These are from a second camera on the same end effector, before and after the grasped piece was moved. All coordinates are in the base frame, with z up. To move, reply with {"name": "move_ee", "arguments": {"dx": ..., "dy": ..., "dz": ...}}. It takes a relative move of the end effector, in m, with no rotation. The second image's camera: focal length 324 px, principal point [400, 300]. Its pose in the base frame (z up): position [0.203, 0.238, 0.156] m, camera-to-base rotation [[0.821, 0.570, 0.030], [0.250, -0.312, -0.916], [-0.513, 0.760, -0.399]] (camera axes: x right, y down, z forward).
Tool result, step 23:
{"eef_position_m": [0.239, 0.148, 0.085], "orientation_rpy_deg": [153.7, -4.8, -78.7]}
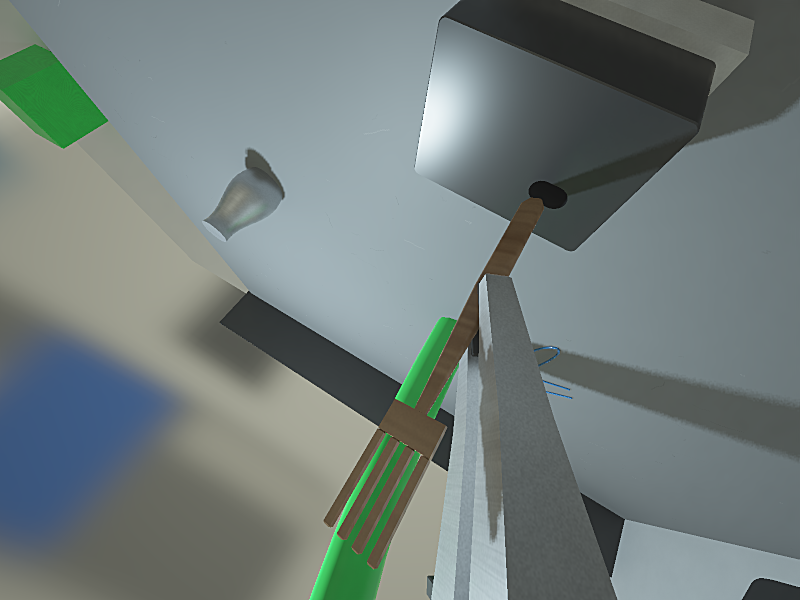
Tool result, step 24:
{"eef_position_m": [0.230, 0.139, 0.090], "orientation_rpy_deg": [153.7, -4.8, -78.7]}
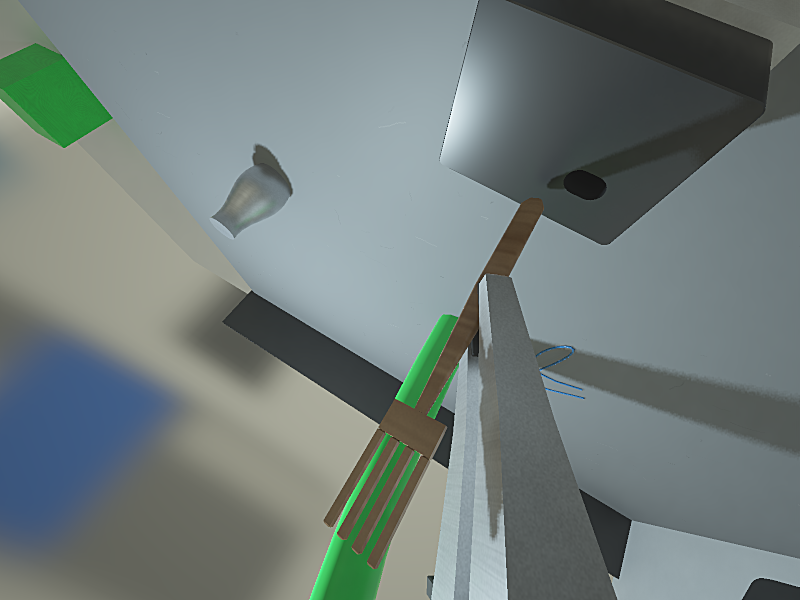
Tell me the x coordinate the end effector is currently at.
0.230 m
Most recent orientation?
[153.7, -4.8, -78.7]
